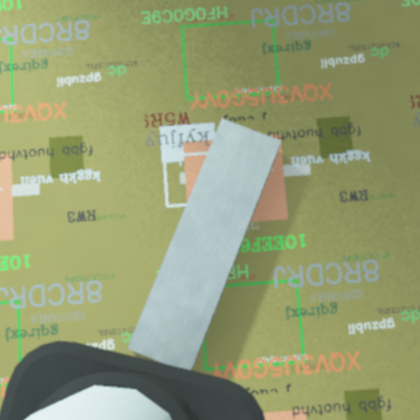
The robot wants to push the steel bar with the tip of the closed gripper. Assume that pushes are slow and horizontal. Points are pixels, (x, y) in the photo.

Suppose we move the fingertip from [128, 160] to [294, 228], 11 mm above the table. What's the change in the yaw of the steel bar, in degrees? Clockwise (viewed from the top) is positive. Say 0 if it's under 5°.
46
